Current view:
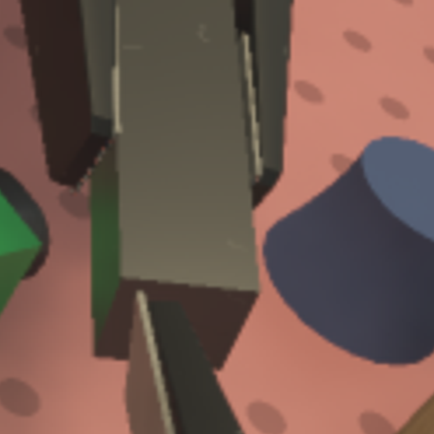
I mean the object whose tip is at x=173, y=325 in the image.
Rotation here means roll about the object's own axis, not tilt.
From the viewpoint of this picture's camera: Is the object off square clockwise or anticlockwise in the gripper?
anticlockwise
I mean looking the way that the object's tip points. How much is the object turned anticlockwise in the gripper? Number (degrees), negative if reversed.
-14.1
